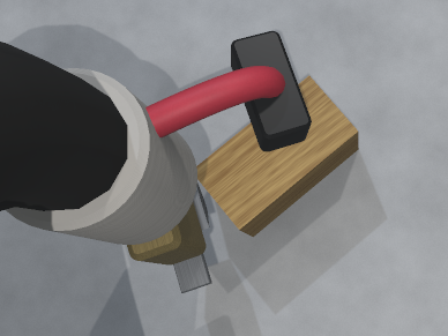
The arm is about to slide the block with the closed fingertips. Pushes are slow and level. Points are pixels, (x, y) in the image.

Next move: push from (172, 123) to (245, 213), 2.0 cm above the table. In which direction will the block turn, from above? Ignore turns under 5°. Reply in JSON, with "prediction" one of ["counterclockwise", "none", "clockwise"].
{"prediction": "counterclockwise"}
